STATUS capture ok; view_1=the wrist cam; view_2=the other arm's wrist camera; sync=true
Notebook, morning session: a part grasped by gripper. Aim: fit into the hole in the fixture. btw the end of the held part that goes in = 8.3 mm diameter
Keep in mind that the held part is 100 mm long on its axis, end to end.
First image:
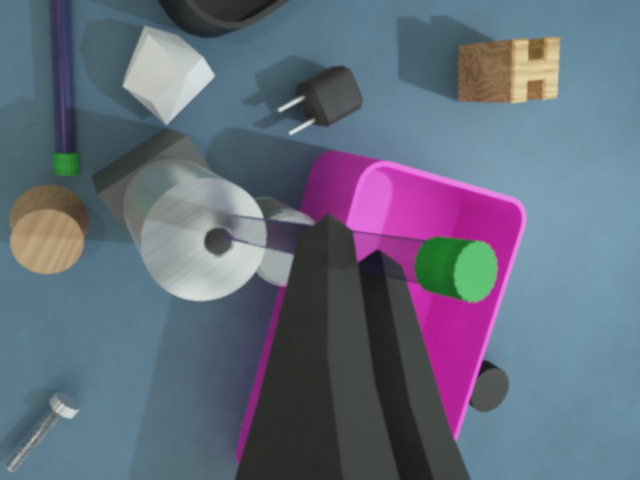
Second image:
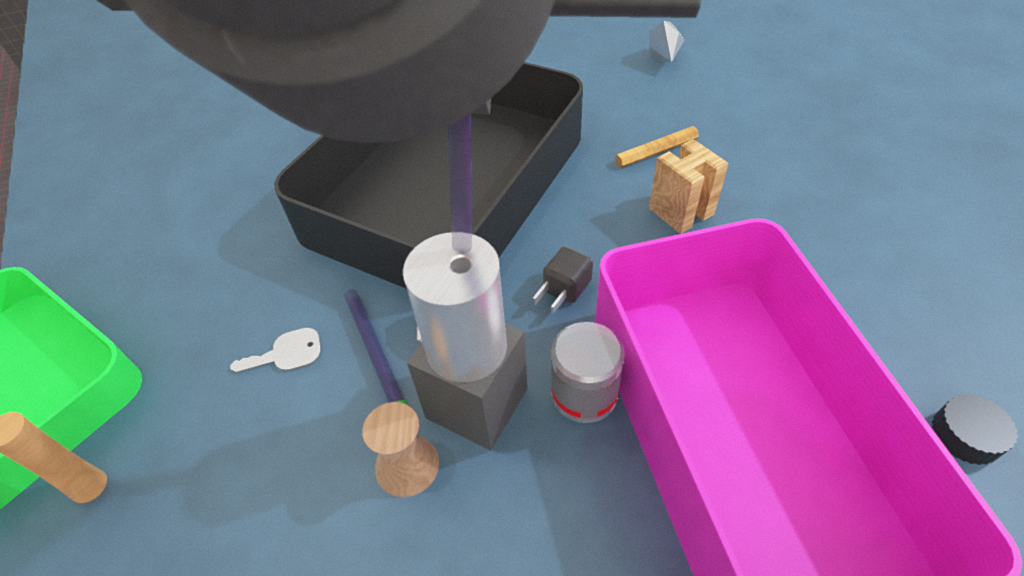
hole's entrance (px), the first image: [218, 241]
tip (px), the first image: [232, 227]
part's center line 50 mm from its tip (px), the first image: [316, 242]
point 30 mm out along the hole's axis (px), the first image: [245, 267]
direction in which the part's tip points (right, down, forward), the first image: [-0.53, -0.09, 0.84]
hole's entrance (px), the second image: [460, 264]
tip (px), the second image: [462, 247]
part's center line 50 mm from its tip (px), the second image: [459, 137]
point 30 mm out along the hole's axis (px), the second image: [451, 211]
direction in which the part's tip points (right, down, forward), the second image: [-0.03, 0.76, 0.65]
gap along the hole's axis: 3.1 mm
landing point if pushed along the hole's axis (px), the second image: [463, 252]
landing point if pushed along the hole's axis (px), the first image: [229, 225]
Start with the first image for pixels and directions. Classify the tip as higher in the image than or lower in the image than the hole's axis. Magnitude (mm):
higher, 5.0 mm
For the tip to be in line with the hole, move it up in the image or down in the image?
down
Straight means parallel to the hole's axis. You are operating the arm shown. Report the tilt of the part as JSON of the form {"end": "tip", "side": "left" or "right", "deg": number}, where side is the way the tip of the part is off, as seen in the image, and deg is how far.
{"end": "tip", "side": "left", "deg": 9}
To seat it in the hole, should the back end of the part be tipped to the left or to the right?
left
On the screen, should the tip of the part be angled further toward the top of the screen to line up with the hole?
Yes
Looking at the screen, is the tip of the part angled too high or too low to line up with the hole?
Too low
